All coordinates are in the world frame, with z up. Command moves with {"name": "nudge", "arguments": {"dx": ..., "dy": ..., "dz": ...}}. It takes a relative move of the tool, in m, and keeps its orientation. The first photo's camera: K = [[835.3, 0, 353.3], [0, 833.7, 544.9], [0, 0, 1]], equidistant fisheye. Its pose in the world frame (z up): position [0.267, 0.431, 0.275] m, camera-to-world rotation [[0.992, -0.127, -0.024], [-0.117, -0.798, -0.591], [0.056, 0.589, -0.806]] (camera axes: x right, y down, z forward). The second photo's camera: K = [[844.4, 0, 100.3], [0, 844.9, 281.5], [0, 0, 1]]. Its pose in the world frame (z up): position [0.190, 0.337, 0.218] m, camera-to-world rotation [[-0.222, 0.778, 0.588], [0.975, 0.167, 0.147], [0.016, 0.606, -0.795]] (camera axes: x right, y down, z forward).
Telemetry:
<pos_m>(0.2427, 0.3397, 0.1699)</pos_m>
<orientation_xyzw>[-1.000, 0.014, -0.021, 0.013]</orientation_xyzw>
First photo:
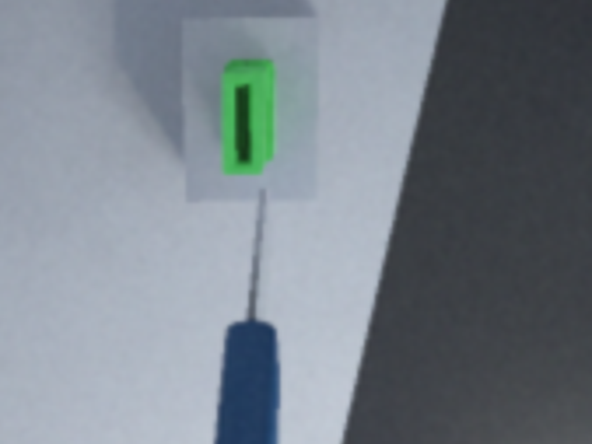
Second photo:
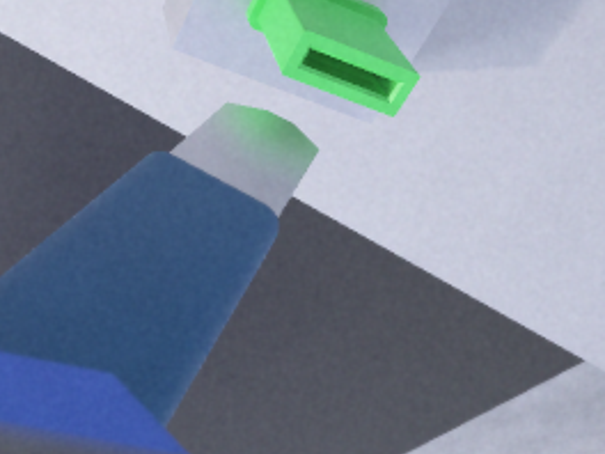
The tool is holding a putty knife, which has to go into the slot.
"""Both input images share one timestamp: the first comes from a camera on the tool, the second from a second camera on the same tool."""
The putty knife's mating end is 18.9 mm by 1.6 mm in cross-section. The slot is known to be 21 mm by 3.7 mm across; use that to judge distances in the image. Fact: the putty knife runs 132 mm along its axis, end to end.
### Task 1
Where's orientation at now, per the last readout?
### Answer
[-1.000, 0.014, -0.021, 0.013]
